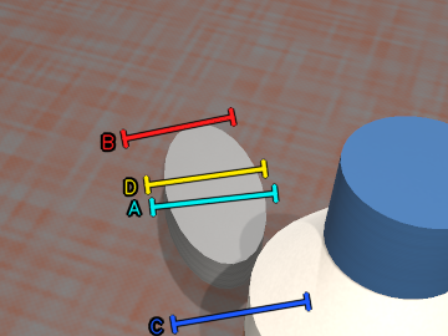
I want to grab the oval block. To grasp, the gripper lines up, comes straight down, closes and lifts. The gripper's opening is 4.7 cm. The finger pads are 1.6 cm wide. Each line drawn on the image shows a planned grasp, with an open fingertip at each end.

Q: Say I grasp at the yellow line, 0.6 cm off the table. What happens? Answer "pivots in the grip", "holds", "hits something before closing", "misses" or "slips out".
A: holds
